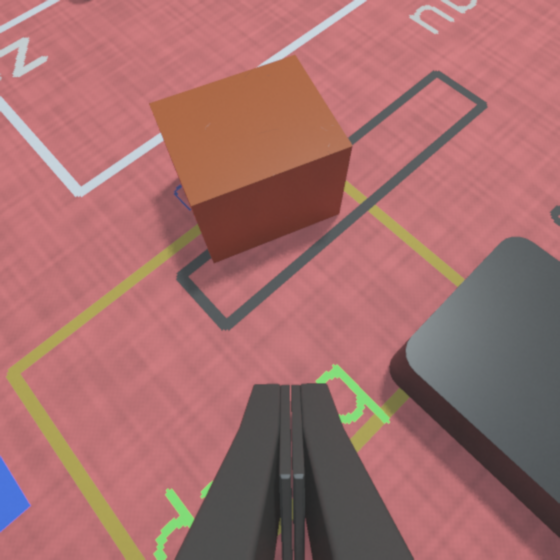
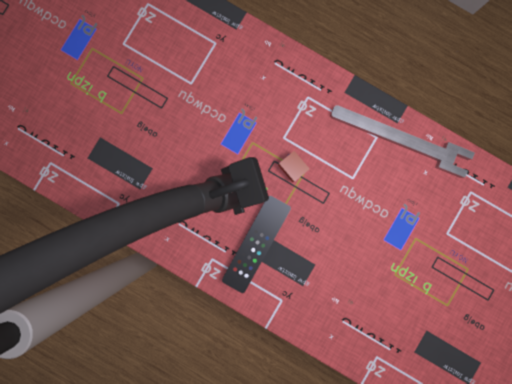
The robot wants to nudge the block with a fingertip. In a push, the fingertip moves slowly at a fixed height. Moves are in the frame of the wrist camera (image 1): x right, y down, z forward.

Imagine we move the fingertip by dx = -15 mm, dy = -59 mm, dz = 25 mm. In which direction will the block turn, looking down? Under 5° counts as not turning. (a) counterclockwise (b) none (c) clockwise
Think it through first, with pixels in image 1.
The push goes from (291, 421) to (241, 206).
In image 1, it goes mostly up.
The center of mass is at (252, 163). Projected to the push's height, it's at (254, 179).
The push's line passes left of the center of mass.
Pushing up, left of the center of mass, turns it clockwise.
Answer: c
